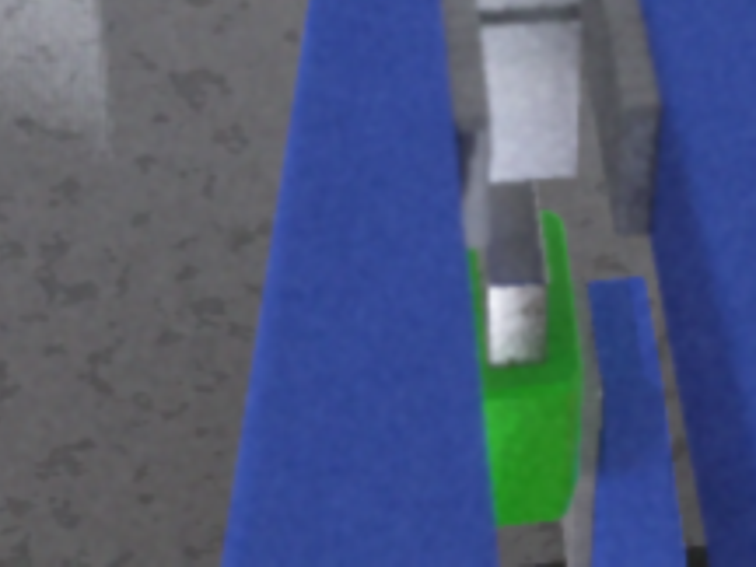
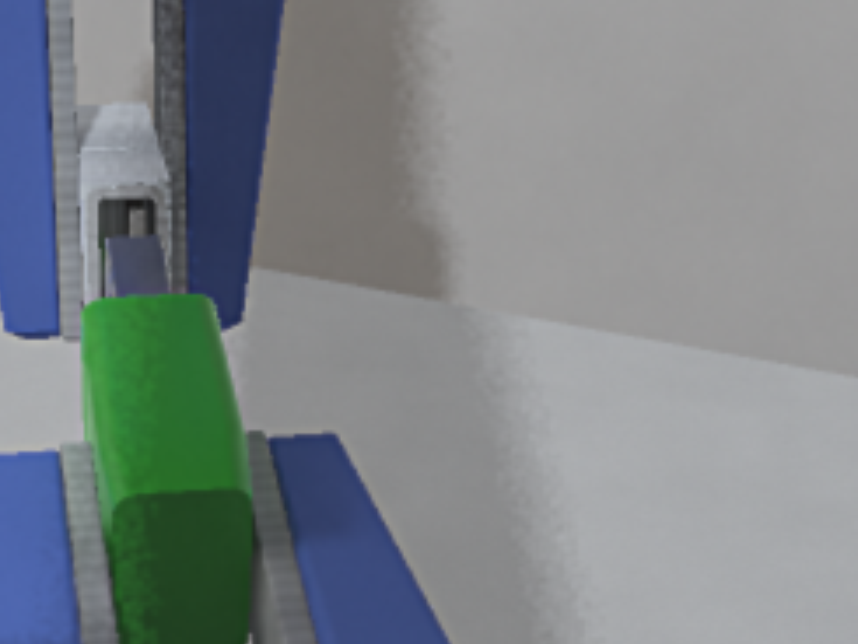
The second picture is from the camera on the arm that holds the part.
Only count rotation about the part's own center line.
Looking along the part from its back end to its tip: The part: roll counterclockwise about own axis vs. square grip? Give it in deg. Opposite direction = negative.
0.0
